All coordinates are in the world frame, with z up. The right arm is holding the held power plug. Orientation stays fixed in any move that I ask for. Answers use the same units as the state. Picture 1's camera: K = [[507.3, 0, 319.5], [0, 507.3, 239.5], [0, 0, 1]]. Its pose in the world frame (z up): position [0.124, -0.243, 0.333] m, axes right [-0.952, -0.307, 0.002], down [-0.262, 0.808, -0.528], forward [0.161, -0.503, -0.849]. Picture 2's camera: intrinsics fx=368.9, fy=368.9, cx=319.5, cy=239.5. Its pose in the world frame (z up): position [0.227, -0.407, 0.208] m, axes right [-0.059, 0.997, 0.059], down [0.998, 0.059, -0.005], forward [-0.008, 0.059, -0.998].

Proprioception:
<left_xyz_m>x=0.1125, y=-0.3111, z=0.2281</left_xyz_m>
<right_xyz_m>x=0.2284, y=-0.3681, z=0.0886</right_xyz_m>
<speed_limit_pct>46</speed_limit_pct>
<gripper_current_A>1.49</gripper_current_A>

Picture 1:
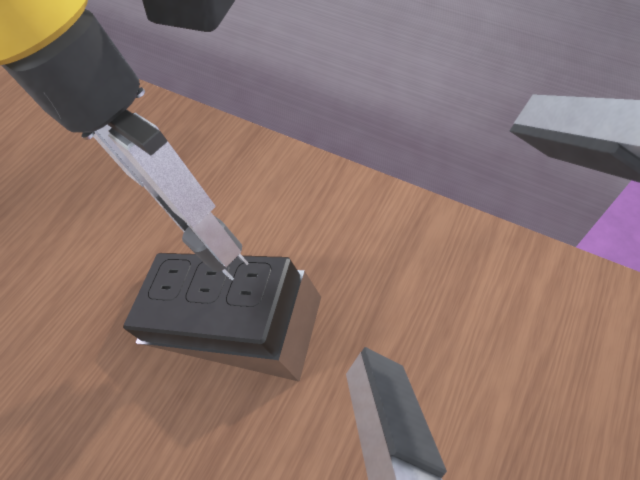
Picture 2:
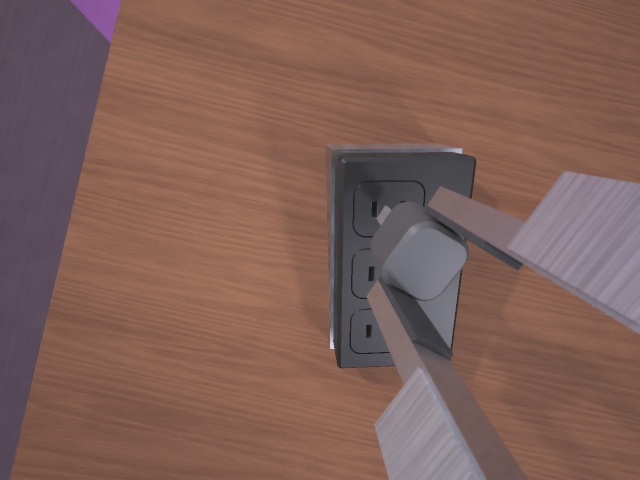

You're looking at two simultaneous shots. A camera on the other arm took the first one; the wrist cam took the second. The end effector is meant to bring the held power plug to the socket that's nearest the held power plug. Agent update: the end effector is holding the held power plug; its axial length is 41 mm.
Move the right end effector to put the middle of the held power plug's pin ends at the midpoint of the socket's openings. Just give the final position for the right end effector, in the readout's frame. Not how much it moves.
x=0.2230, y=-0.3675, z=0.0746
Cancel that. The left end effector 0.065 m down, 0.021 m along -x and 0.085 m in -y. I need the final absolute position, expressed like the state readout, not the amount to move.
x=0.0915, y=-0.3961, z=0.1631
